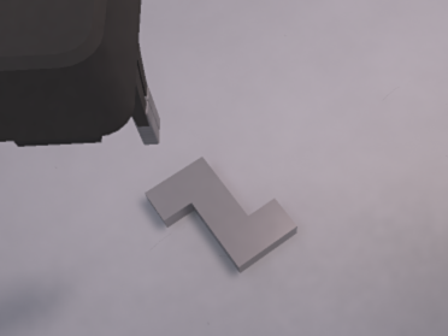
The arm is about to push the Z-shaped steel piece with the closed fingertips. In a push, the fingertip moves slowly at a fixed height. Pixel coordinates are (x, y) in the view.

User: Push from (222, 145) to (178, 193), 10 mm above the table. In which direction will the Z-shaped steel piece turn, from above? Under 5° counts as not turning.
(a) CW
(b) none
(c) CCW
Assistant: c
